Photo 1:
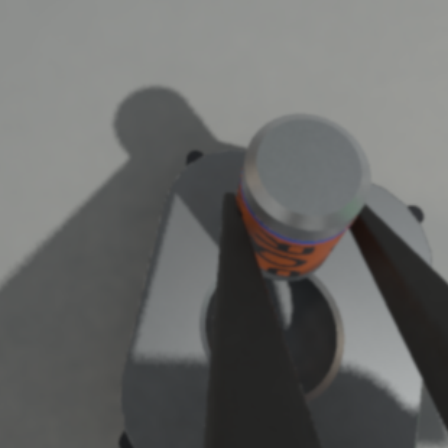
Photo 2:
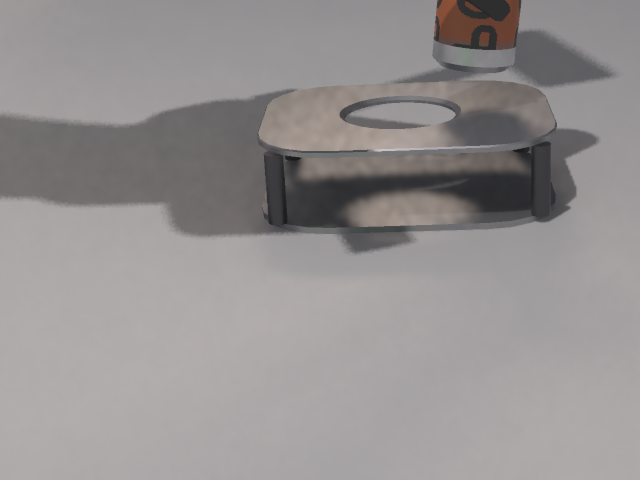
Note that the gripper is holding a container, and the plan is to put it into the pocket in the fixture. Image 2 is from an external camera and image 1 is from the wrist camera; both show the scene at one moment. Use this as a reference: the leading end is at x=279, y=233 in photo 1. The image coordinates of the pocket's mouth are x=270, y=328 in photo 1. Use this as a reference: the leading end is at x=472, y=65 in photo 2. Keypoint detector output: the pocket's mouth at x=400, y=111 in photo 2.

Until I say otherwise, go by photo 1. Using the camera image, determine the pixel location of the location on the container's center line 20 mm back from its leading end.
x=290, y=207
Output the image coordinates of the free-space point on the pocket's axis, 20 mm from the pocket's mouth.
x=283, y=326
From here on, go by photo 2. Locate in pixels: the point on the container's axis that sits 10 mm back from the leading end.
x=476, y=29
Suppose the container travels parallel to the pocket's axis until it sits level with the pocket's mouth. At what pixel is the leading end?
x=472, y=105
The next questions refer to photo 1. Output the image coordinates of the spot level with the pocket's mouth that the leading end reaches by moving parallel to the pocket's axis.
x=273, y=240
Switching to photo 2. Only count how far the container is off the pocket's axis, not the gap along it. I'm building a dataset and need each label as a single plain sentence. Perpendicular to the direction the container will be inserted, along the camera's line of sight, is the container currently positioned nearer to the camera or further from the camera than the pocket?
It is positioned further from the camera.
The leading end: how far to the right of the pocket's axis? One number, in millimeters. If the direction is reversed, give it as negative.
20
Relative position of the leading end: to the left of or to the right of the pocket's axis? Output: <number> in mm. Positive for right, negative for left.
20
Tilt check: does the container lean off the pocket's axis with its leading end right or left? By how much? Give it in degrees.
7° left
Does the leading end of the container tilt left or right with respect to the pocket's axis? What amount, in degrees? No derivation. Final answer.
7° left
